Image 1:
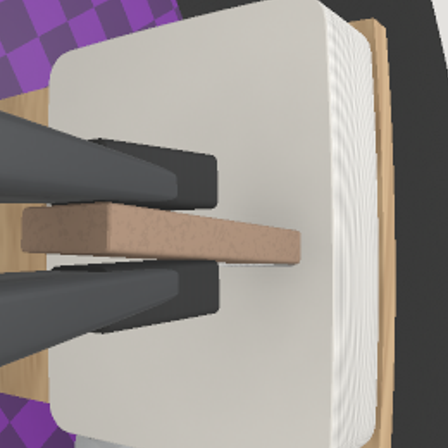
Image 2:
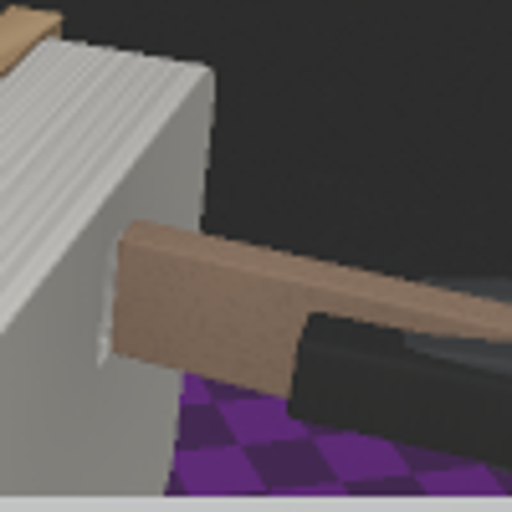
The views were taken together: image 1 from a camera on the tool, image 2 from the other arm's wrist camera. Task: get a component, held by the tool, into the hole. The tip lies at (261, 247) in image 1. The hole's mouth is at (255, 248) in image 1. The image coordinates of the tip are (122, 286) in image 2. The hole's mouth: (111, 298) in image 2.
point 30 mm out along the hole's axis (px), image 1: (165, 246)
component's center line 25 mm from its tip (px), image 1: (189, 240)
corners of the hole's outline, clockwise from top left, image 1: (217, 231), (296, 228), (296, 267), (217, 266)
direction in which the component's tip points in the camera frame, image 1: [0.59, 0.05, 0.81]
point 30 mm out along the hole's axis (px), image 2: (334, 349)
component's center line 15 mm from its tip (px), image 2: (231, 313)
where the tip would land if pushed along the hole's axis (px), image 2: (111, 283)
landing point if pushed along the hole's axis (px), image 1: (265, 247)

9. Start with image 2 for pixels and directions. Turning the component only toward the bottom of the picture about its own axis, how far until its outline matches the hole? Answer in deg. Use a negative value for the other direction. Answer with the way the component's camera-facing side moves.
+1

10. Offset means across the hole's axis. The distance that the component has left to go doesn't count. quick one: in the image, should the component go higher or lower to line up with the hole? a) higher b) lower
b

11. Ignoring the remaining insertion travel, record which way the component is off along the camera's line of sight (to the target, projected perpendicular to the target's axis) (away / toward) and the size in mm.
Toward, 1.3 mm

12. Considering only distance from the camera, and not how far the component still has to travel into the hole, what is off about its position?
It is too close to the camera

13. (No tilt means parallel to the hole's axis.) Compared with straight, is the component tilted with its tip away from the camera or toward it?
It's tilted with its tip away from the camera.

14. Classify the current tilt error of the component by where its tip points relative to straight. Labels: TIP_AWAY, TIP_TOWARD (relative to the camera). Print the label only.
TIP_AWAY

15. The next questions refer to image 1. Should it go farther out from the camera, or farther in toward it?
Farther out from the camera, 2.3 mm.

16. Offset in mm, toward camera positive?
2.3 mm
